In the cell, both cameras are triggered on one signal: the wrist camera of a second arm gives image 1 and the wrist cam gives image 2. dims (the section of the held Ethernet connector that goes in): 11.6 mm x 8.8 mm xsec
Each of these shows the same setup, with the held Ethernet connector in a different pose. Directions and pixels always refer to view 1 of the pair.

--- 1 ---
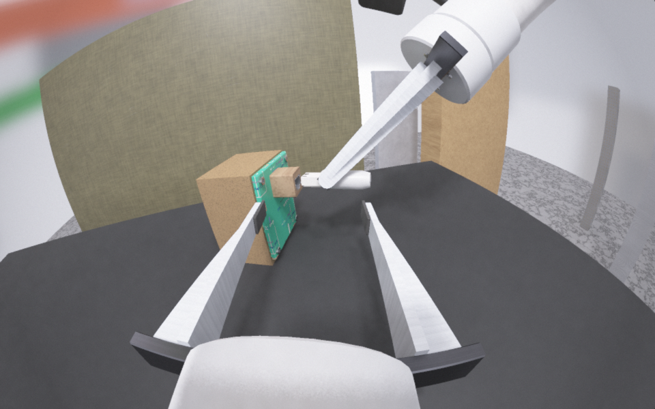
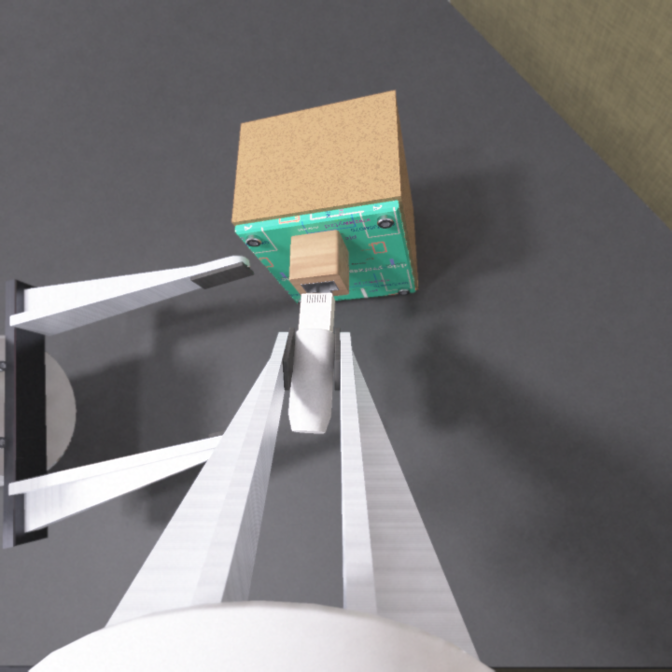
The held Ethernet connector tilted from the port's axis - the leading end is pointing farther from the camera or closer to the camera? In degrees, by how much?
Farther, 3°
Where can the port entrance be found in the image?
[297, 181]
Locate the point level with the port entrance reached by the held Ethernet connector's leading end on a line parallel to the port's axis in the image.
[297, 179]

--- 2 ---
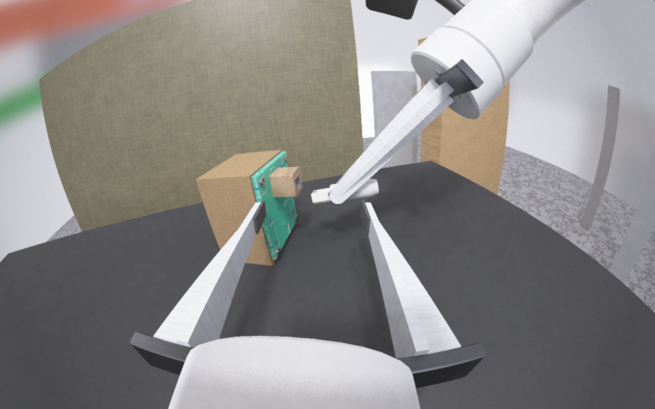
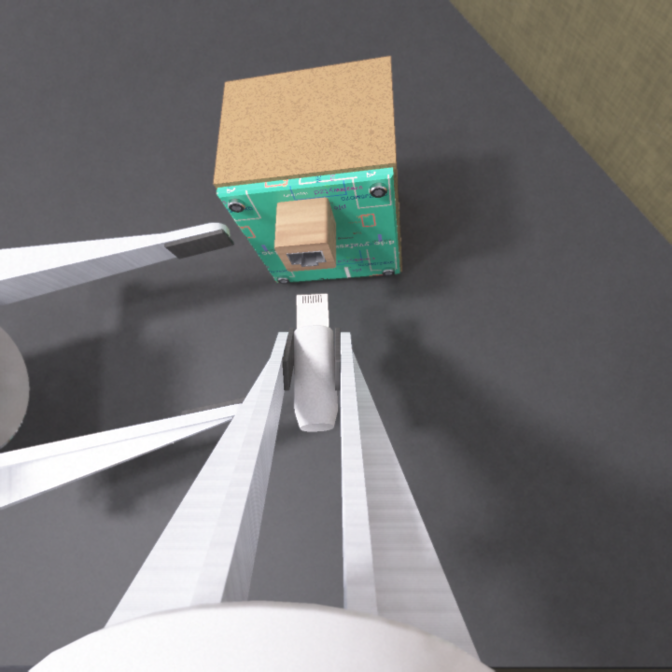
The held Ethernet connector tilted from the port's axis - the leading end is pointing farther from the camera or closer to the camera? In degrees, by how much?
Closer, 1°
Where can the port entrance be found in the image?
[297, 181]
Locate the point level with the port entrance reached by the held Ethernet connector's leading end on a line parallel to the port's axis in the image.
[299, 196]

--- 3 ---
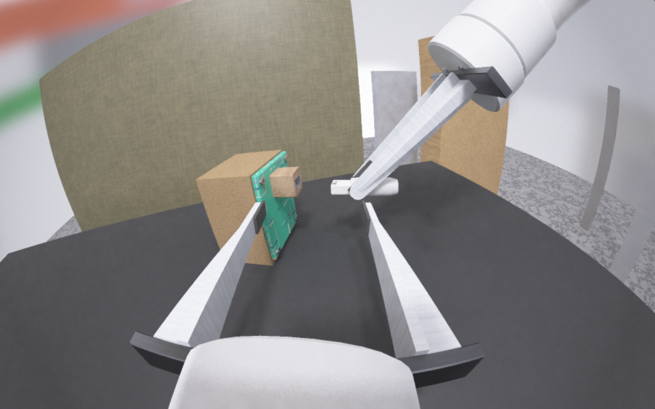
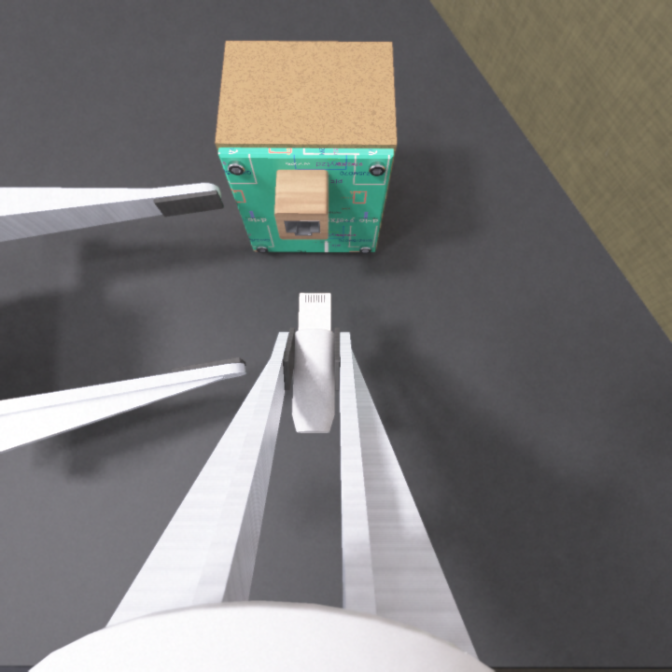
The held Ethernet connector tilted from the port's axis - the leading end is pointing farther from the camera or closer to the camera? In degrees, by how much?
0°
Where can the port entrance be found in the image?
[297, 181]
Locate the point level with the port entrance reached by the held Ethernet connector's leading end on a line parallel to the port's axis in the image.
[300, 187]

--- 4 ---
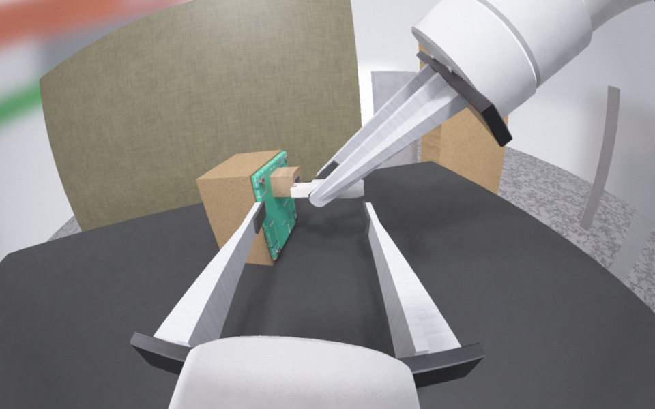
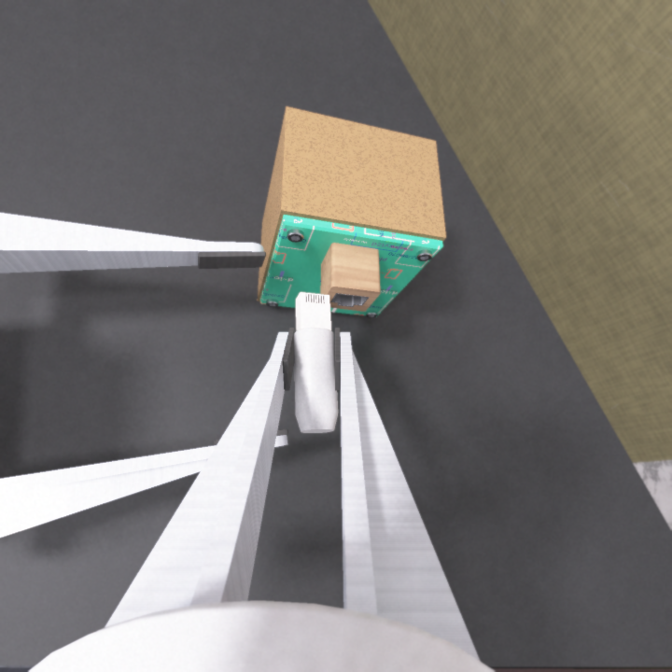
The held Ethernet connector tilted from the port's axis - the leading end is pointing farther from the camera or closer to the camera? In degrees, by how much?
Closer, 3°
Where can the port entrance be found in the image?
[297, 181]
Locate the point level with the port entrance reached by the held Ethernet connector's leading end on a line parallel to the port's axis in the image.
[292, 190]

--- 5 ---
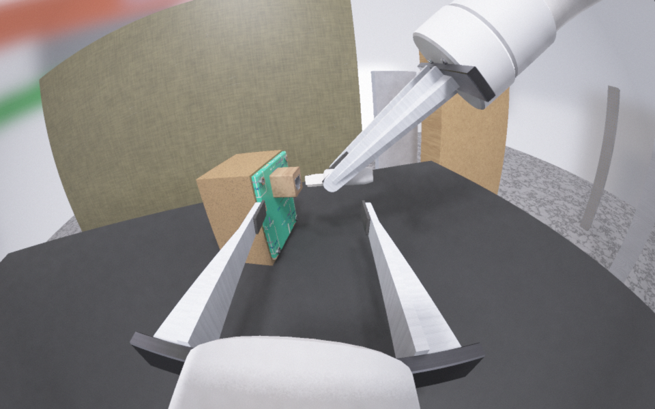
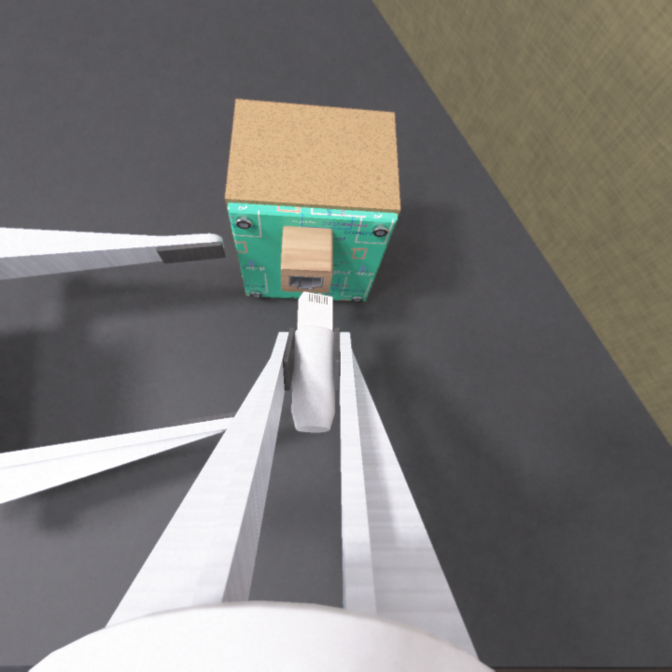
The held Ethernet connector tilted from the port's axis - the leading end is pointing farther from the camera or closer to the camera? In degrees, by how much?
Farther, 1°
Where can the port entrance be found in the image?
[297, 181]
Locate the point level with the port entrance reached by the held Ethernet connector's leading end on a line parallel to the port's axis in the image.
[299, 179]

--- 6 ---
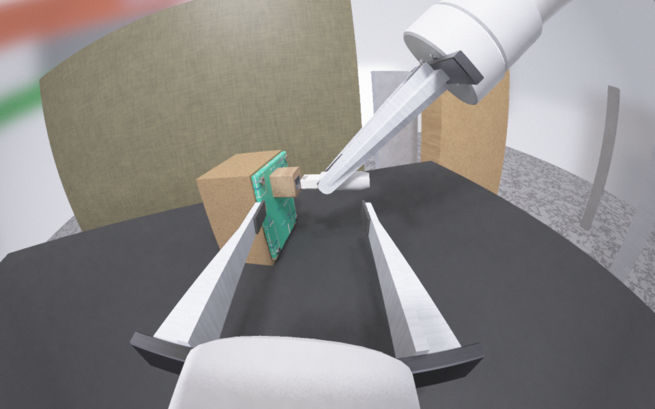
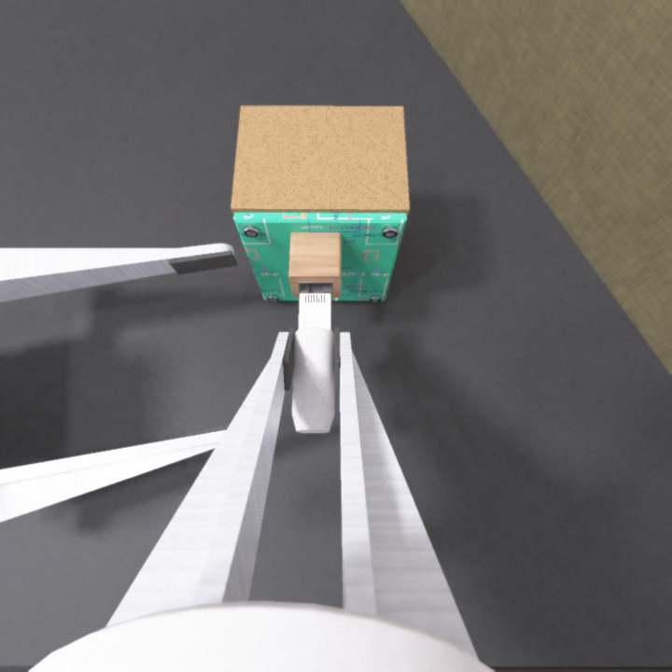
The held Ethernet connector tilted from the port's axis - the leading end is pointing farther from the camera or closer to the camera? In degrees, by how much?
0°
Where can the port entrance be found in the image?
[297, 181]
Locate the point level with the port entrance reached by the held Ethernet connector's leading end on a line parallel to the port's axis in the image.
[297, 181]
